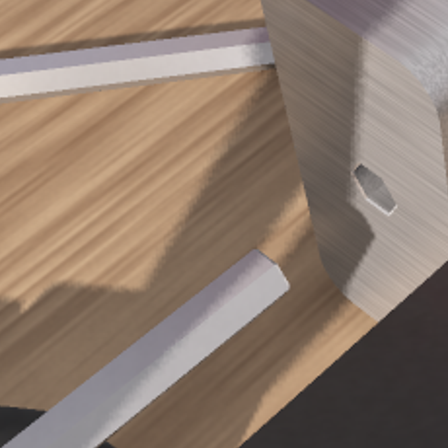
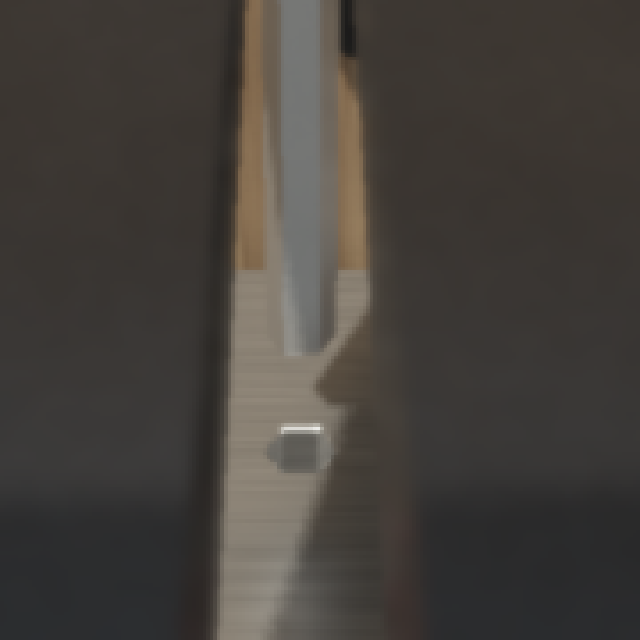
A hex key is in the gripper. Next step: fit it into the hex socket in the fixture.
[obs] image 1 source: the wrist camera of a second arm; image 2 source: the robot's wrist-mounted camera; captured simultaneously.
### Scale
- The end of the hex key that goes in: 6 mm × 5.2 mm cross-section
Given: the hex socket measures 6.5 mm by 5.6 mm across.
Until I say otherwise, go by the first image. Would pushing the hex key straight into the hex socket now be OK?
Yes. It's lined up and straight, so slide it straight in.
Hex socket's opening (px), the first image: x=373, y=189
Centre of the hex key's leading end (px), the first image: x=271, y=270
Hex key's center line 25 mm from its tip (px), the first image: x=60, y=439
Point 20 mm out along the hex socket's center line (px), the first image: x=222, y=310
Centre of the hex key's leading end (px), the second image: x=301, y=338
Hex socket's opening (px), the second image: x=300, y=449
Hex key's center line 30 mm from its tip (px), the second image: x=300, y=44
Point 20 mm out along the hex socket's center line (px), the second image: x=300, y=282
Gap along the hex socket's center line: 14 mm
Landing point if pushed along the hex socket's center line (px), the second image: x=301, y=449
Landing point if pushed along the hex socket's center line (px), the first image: x=373, y=189
